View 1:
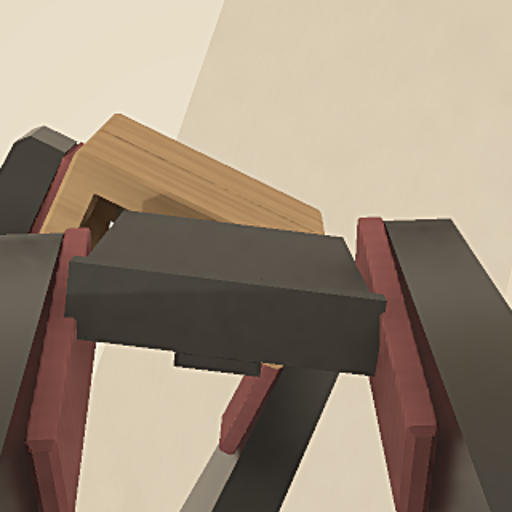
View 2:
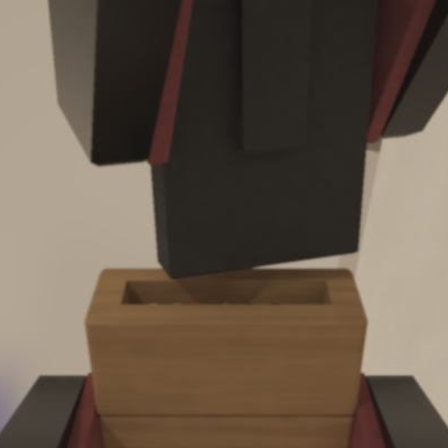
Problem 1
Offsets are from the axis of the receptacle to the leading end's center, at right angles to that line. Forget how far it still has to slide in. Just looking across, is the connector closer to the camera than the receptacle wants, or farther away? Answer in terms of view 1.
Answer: closer
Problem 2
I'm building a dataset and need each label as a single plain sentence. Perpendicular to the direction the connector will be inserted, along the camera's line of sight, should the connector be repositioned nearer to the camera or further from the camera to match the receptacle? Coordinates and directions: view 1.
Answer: It should be repositioned further from the camera.
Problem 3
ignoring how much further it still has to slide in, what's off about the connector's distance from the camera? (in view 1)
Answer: it's too close
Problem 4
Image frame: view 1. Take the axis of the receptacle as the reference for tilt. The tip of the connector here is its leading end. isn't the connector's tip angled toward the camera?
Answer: no
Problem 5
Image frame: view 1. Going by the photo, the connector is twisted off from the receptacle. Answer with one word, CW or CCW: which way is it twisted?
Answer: CCW
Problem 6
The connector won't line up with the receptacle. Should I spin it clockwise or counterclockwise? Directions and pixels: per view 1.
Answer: Spin it 19.0° clockwise.
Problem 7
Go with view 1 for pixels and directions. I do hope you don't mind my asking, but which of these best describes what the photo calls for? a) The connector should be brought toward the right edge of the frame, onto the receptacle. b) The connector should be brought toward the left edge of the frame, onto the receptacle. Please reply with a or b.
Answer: b
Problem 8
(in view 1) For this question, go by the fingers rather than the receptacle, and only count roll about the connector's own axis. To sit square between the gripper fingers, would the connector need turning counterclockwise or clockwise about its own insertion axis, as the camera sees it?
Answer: Counterclockwise
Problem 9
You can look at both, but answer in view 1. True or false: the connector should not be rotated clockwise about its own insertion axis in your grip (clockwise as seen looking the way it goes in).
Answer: True
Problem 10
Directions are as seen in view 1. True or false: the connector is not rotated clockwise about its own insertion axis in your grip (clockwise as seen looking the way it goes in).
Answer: False
